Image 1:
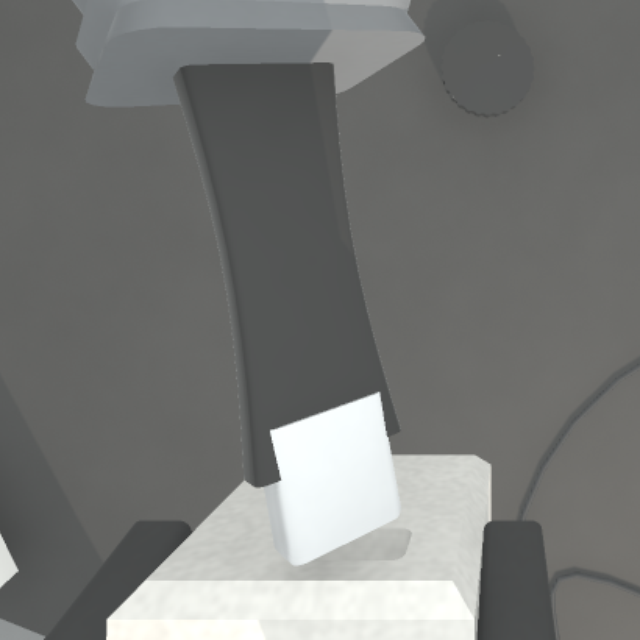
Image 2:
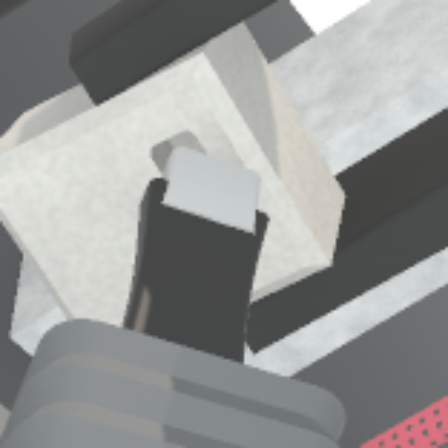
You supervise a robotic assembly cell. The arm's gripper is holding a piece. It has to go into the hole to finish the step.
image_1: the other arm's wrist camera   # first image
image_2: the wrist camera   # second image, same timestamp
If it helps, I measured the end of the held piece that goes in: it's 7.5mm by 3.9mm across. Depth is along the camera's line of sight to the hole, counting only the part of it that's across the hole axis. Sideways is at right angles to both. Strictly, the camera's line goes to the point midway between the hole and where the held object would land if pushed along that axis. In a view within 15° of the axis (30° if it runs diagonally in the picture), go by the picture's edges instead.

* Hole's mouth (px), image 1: [350, 543]
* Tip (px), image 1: [340, 532]
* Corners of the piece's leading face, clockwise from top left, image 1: [272, 551], [379, 500], [406, 514], [293, 570]
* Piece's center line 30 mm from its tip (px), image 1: [258, 77]
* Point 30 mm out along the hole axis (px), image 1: [353, 101]
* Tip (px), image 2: [211, 176]
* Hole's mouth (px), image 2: [192, 177]
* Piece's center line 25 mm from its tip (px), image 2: [173, 393]
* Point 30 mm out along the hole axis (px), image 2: [89, 378]
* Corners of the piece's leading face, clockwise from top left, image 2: [175, 142], [263, 172], [246, 209], [158, 180]
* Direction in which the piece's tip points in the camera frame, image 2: [-0.06, -0.45, 0.89]
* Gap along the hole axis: 2 mm
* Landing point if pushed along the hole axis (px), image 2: [215, 168]
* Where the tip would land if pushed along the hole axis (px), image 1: [340, 560]
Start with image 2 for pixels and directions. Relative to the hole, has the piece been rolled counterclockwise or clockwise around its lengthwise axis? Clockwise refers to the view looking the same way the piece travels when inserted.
Counterclockwise
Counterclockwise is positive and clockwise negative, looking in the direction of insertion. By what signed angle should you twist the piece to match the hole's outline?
-38.0°
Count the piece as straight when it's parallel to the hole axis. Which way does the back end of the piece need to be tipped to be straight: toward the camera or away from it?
The back end needs to be tipped toward the camera.
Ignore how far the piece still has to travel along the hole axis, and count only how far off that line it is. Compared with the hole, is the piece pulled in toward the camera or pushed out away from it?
Pulled in
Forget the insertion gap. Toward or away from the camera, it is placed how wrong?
Too much toward the camera
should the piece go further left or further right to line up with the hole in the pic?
further left
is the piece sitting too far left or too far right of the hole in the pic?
too far right
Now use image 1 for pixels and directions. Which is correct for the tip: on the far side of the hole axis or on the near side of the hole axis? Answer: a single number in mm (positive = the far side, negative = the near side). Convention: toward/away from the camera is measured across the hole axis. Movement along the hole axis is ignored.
-2
